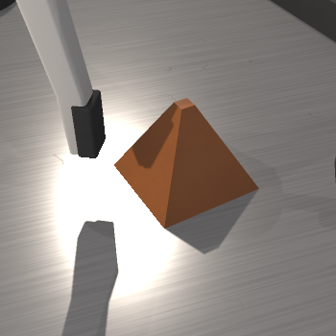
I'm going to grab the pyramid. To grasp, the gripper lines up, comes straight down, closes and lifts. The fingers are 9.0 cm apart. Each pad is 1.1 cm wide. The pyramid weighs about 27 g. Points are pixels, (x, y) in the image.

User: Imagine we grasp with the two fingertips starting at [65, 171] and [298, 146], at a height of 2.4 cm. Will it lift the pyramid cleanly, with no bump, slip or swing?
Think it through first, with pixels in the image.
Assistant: Way in: clear.
The fingers overlap it by 0.2 cm from their tips.
They meet a corner or a slope.
That's too steep for friction to hold.
Answer: No
